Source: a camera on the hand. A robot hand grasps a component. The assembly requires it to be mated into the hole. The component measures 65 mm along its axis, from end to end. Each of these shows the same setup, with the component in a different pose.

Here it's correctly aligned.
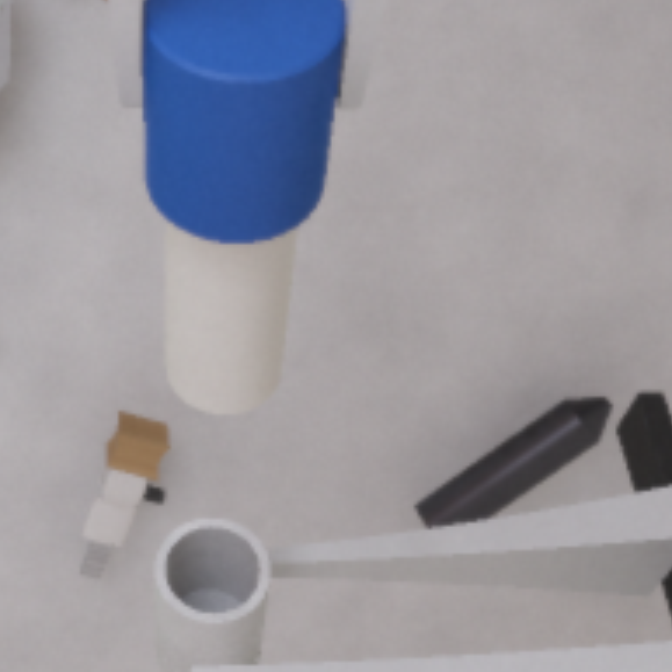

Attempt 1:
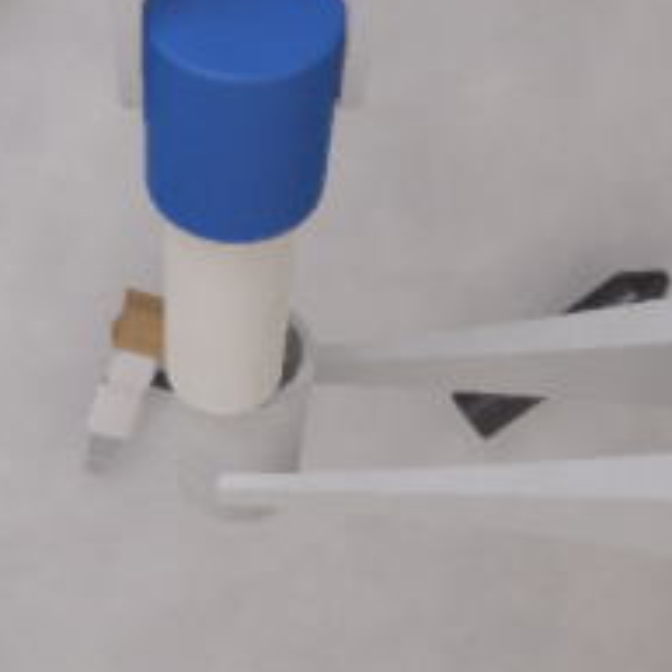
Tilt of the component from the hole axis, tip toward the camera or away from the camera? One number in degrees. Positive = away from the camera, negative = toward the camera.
0.0
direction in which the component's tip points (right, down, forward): [0.02, 0.62, 0.79]
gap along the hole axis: 2 mm

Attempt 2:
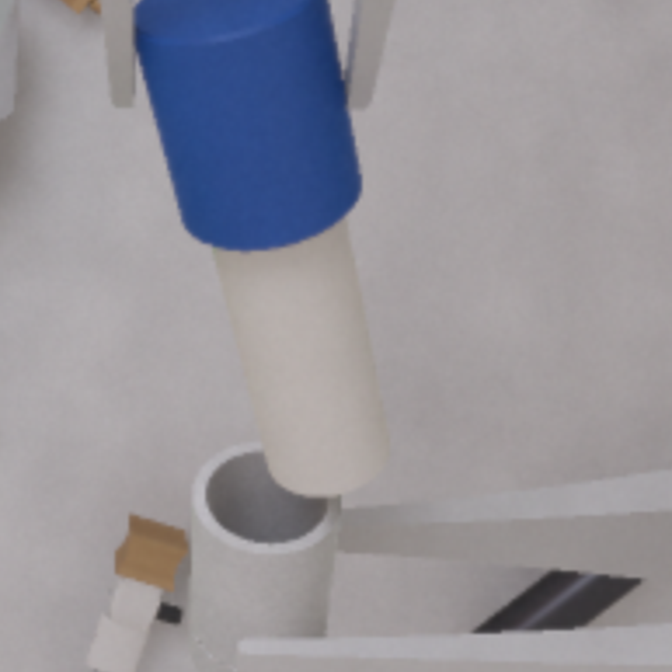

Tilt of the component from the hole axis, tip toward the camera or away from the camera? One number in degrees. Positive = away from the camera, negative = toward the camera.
-4.3
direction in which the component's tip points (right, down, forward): [0.25, 0.81, 0.53]
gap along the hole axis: 7 mm

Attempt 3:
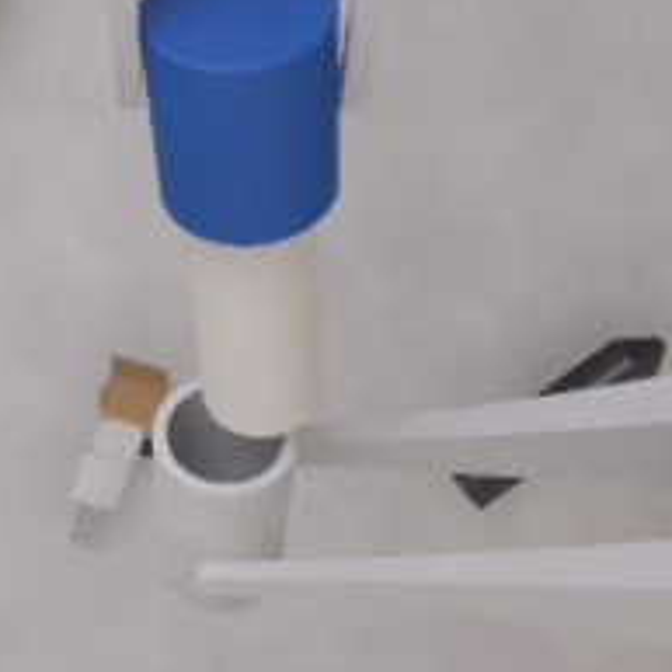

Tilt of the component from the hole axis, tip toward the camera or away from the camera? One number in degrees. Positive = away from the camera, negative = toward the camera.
-1.8
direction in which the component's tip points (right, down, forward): [0.11, 0.67, 0.73]
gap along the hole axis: 3 mm

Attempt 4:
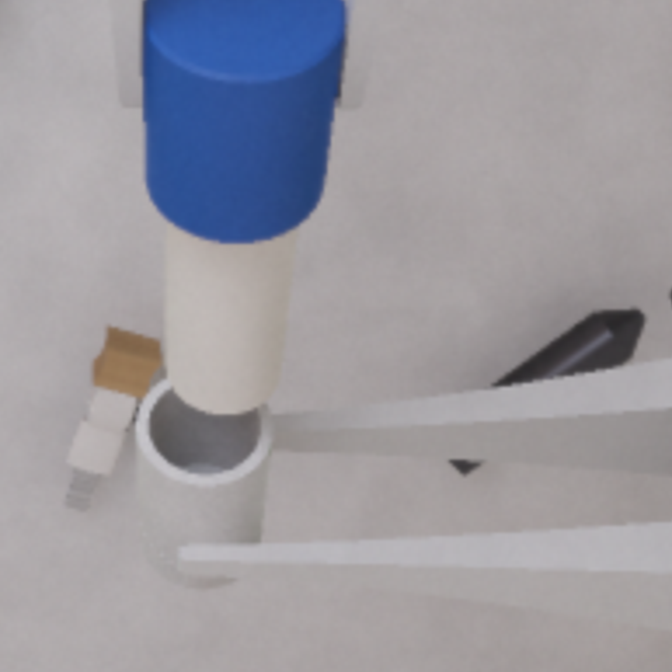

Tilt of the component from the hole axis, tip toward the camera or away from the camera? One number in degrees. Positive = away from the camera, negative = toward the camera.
0.0
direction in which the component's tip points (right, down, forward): [0.02, 0.62, 0.79]
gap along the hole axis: 11 mm

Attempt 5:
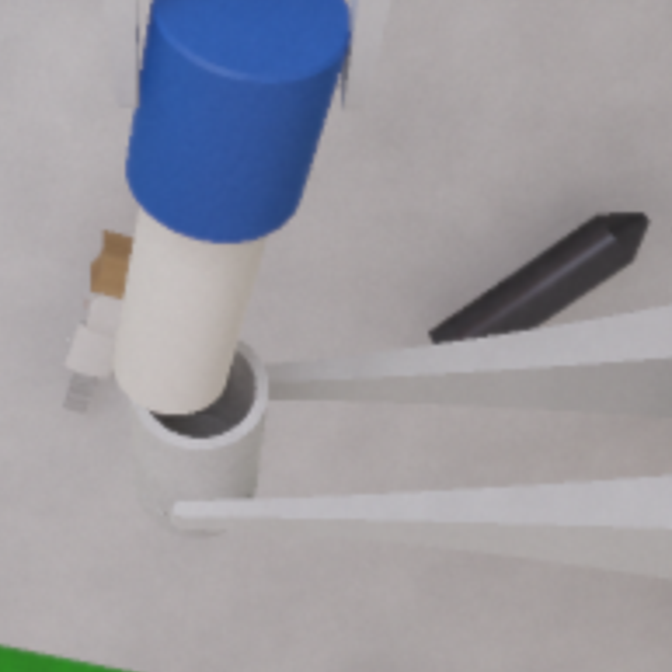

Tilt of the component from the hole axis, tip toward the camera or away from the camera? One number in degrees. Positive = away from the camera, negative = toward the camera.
-6.5
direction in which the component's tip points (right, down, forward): [-0.11, 0.62, 0.78]
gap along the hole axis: 6 mm

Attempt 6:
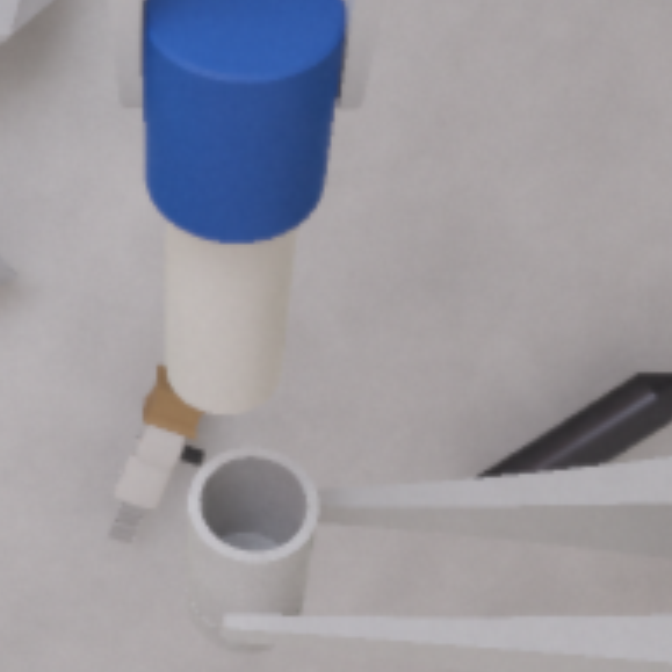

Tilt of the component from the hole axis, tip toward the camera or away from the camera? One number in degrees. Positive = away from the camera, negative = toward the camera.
0.0
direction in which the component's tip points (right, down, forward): [0.02, 0.62, 0.79]
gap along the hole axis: 28 mm

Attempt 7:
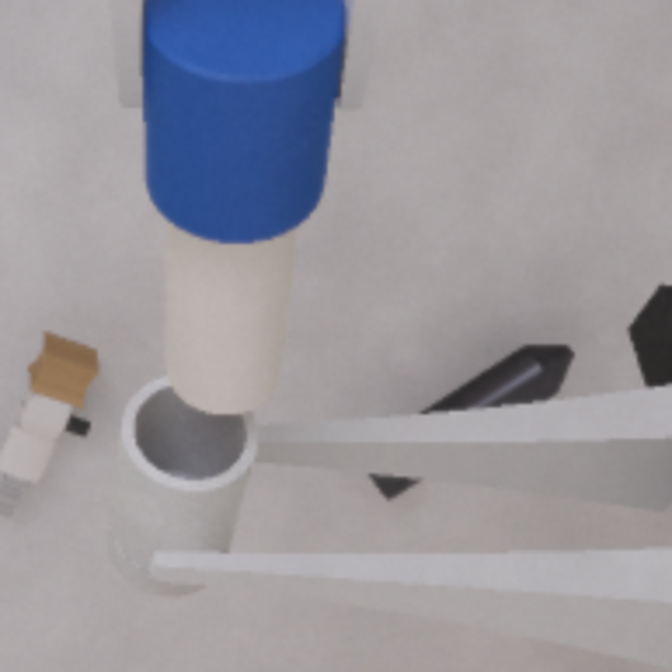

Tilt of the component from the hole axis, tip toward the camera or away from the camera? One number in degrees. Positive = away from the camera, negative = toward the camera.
1.8
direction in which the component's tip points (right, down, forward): [0.02, 0.62, 0.79]
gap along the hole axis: 11 mm
